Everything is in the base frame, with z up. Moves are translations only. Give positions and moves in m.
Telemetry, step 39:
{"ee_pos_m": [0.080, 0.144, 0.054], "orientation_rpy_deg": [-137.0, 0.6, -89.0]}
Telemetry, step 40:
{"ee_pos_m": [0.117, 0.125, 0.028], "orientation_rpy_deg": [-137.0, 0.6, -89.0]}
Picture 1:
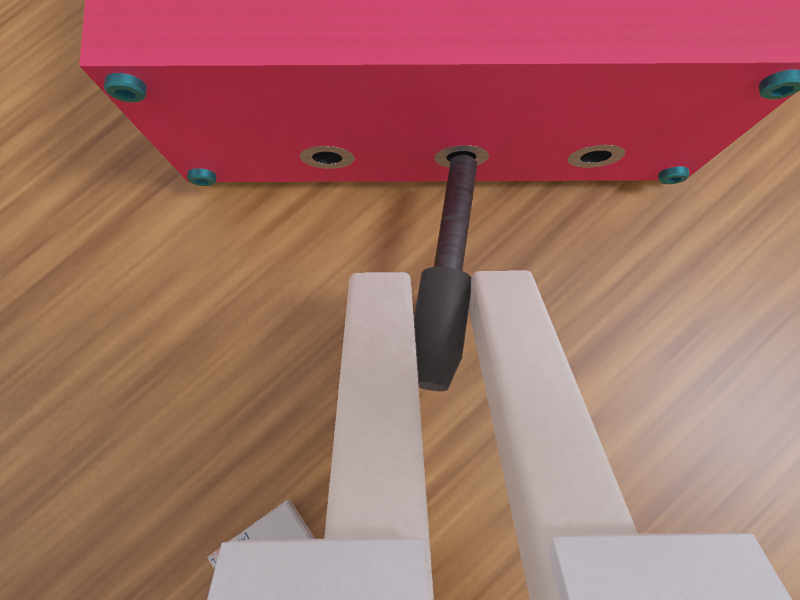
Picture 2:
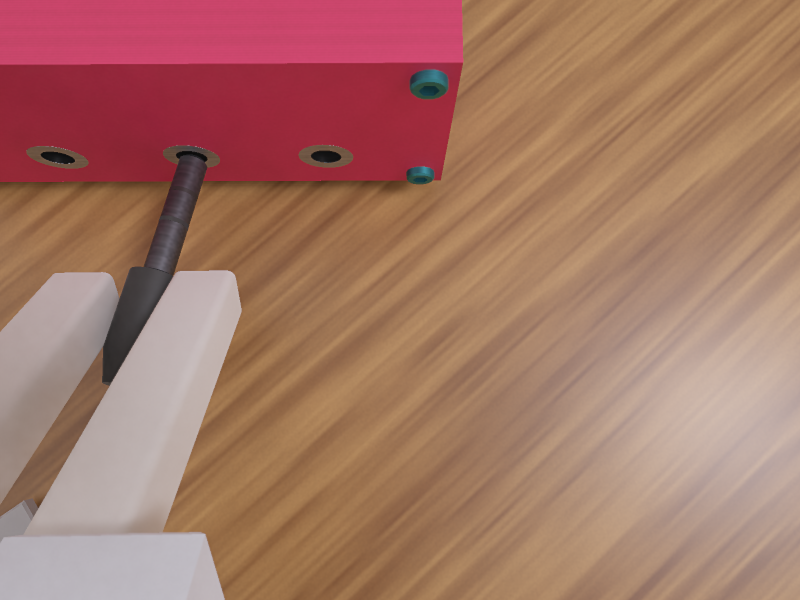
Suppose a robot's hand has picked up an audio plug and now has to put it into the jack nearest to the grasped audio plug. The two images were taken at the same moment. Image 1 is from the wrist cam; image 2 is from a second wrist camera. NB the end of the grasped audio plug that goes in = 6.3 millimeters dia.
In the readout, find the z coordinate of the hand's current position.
0.028 m
